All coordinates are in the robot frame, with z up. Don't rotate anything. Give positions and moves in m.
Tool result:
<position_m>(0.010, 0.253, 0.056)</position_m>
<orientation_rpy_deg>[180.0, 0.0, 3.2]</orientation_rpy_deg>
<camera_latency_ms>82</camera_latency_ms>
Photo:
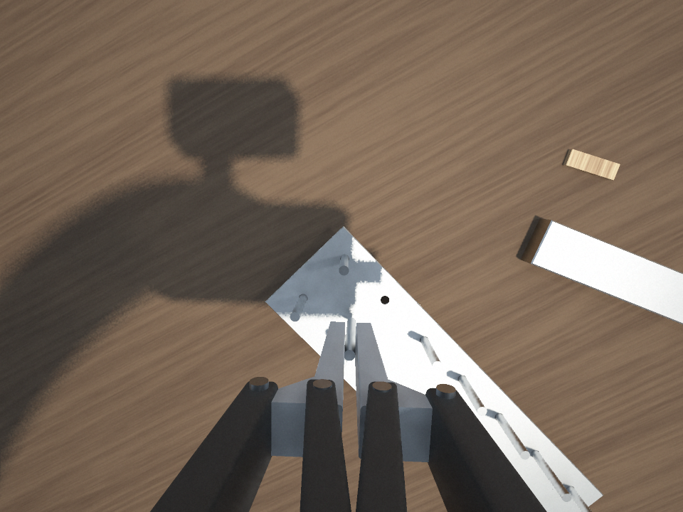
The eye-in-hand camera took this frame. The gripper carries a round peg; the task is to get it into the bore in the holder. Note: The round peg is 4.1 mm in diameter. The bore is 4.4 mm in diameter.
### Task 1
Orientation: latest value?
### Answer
[180.0, 0.0, 3.2]

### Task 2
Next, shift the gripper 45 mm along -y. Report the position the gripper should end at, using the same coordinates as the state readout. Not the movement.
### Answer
(0.010, 0.208, 0.056)
